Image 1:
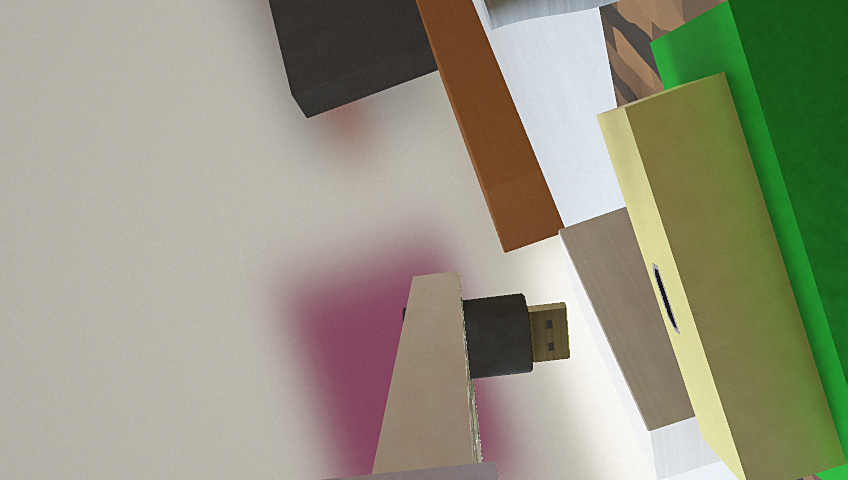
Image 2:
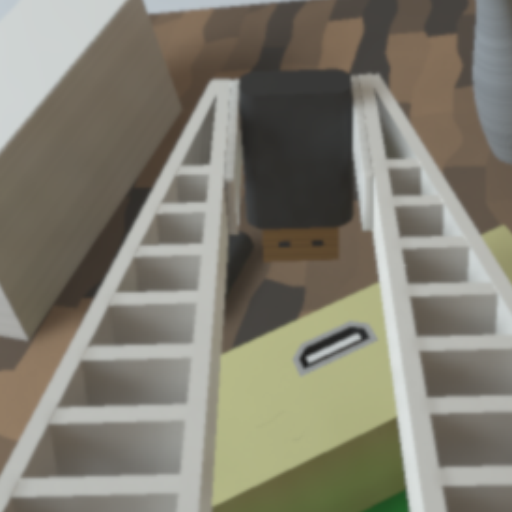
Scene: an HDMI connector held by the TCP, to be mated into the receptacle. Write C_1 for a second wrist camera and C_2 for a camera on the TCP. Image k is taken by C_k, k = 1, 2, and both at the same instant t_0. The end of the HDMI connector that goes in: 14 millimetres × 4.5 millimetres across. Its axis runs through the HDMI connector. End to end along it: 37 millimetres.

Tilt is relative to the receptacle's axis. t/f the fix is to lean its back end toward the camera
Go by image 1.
false

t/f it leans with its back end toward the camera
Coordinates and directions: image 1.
true

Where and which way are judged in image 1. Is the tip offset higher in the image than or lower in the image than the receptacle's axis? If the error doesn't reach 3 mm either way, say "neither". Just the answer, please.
neither

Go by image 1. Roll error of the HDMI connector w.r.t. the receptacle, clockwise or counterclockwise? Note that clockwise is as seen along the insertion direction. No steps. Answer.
Clockwise

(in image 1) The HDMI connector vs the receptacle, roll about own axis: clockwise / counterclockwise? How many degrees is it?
Clockwise, 19°

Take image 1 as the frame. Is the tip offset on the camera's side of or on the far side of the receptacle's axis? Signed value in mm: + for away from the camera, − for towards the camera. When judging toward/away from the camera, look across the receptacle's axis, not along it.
2.5

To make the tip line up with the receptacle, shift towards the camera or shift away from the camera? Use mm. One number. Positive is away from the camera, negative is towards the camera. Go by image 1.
-2.5

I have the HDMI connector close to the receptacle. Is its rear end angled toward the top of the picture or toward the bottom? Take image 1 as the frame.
Top

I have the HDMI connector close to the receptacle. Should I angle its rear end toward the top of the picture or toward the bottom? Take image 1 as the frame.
Bottom
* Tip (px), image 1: (567, 328)
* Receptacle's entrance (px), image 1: (664, 297)
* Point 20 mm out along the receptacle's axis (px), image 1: (581, 325)
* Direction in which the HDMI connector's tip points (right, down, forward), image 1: [0.99, -0.12, -0.06]
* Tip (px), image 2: (301, 253)
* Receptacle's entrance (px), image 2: (332, 345)
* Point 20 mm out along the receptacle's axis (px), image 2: (310, 273)
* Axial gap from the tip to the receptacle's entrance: 23.0 mm
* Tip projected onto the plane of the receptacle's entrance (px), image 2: (327, 336)
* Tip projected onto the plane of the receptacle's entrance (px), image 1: (662, 296)
